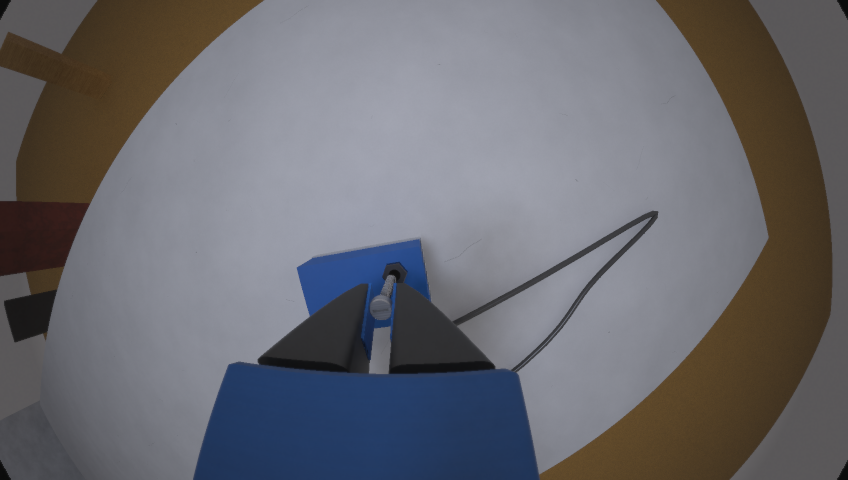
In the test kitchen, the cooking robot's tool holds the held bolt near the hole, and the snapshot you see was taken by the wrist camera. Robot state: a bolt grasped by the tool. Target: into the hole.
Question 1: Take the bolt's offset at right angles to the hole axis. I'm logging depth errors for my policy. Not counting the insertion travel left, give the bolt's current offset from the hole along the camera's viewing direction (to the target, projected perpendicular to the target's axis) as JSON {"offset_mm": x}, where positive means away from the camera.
{"offset_mm": 2.0}
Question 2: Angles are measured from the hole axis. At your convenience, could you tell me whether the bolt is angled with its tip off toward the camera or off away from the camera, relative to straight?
Toward
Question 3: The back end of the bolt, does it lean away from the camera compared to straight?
Yes
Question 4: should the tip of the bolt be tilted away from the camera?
yes
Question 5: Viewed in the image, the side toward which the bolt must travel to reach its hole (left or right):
Right
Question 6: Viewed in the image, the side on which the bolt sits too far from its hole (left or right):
Left
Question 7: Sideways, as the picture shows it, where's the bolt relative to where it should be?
Too far left
